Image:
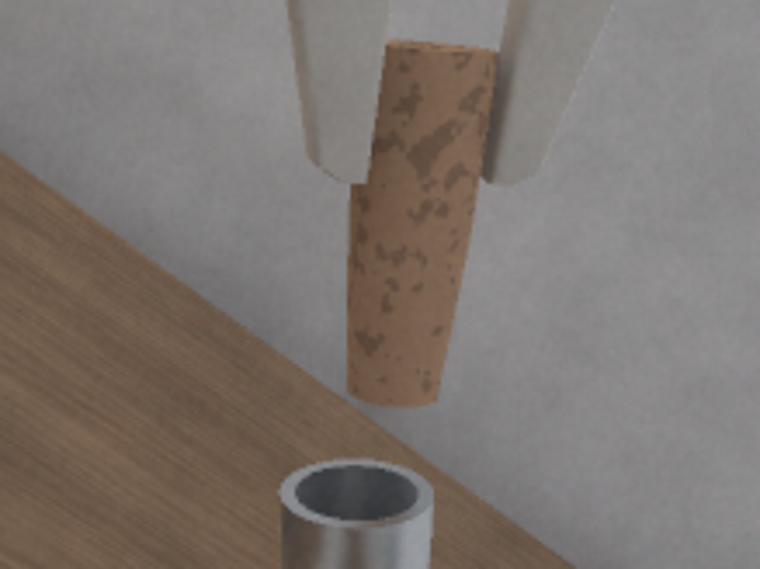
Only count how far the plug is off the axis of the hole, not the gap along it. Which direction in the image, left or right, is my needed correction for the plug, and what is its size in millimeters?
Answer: Left, 4 mm
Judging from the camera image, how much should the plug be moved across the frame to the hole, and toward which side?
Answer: 4 mm toward the left
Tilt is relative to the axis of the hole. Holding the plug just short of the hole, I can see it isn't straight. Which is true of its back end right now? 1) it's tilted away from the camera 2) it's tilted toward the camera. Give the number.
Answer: 1
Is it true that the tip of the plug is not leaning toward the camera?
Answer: No
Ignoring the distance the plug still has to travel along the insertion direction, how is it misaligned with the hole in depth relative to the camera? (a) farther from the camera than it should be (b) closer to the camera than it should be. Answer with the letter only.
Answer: a
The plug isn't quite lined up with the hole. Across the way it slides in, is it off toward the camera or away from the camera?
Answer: away
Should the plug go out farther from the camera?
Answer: No
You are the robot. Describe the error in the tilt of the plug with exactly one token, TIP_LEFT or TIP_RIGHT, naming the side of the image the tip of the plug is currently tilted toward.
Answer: TIP_LEFT
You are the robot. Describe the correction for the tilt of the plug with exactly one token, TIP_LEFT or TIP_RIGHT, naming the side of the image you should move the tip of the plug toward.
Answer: TIP_RIGHT
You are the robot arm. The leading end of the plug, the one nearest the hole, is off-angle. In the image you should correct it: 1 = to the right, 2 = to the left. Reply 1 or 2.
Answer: 1
